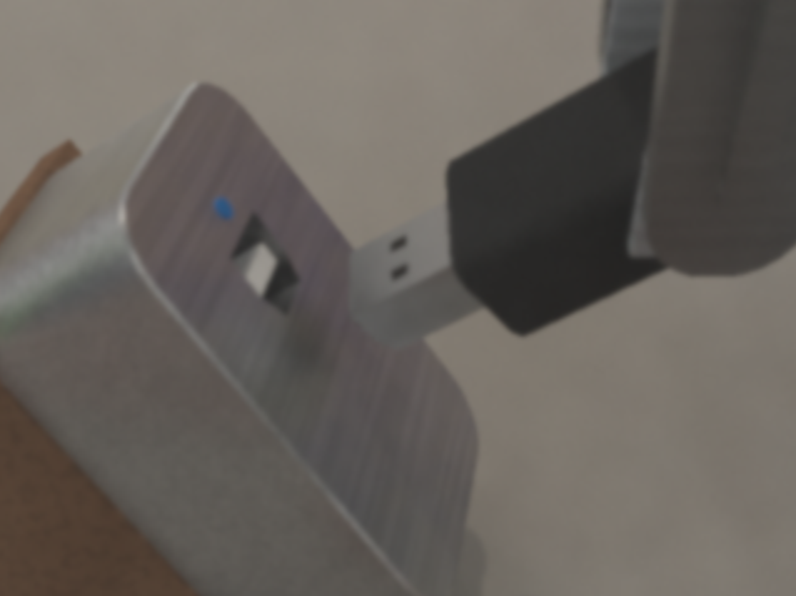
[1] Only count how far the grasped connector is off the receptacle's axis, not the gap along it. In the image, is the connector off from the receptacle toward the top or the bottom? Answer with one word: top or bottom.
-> bottom
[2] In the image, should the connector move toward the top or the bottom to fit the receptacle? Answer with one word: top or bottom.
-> top
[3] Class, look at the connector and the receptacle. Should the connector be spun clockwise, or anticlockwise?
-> clockwise
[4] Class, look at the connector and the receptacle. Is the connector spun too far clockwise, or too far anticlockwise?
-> anticlockwise
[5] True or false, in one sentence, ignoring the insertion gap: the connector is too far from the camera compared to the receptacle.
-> True, it is too far from the camera.
